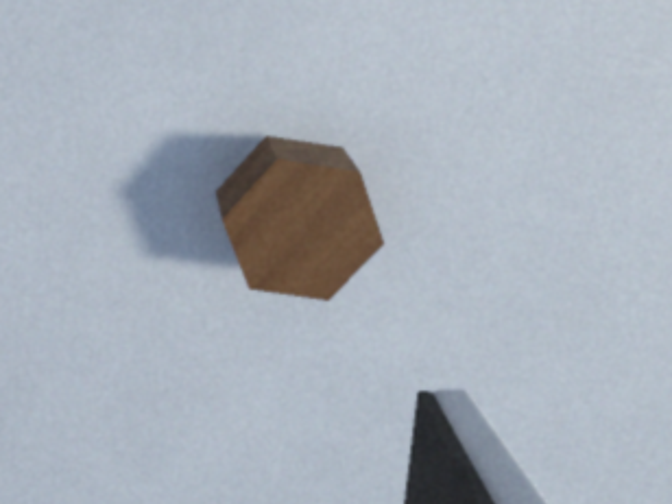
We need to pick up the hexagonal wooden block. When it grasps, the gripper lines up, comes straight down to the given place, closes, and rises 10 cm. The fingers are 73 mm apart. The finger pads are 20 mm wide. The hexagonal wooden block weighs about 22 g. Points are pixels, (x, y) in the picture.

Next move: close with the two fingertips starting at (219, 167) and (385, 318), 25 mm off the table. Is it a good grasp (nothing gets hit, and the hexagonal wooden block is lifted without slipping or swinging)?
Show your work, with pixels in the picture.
Way in: clear.
Between the pads: nothing. They close 4 mm short of it.
Answer: No
